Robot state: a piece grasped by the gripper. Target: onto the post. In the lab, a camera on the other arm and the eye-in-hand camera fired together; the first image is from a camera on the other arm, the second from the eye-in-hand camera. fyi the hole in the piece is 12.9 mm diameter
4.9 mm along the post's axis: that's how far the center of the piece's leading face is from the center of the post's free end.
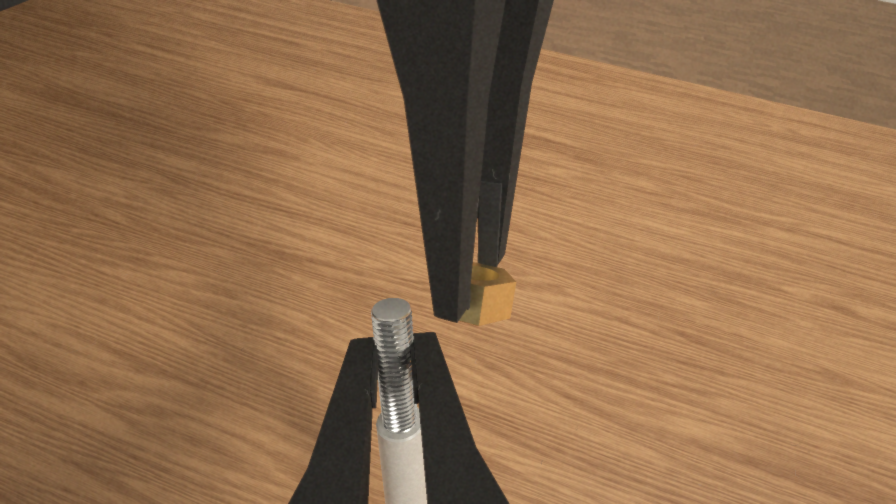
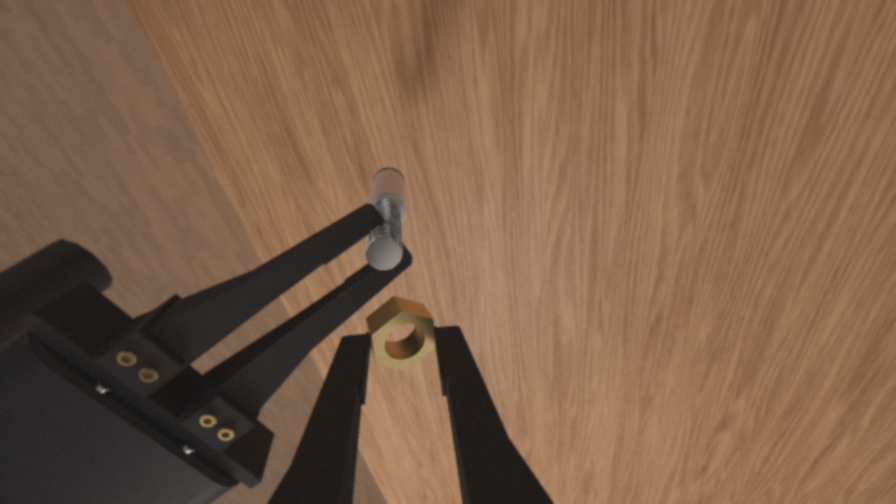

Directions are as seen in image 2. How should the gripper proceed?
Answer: Swing the piece's rear end 15 degrees left, pivoting on its leading end. Move the piece 4.9 mm left and 22.8 mm to the near side. Then guide it straight on.

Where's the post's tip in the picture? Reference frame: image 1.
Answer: (391, 308)

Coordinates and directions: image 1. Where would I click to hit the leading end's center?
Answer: (469, 308)

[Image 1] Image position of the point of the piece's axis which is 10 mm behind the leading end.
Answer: (474, 273)

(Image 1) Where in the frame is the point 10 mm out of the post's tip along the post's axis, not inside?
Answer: (388, 278)

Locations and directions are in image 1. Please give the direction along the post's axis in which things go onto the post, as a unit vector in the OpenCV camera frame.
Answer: [0.00, 0.90, 0.44]

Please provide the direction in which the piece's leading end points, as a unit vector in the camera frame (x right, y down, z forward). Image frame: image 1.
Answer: [-0.12, 0.97, 0.23]

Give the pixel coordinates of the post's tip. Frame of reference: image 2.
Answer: (383, 254)

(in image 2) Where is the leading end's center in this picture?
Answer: (396, 324)

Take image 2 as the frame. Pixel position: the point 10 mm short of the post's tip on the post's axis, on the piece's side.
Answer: (382, 267)

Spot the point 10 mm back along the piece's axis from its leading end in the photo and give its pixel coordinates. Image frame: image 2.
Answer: (405, 341)

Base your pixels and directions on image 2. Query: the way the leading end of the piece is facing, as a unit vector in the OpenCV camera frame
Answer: [-0.37, -0.36, 0.86]

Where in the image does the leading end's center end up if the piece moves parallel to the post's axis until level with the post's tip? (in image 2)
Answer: (396, 316)

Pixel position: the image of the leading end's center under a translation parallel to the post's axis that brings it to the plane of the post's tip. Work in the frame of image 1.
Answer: (469, 323)
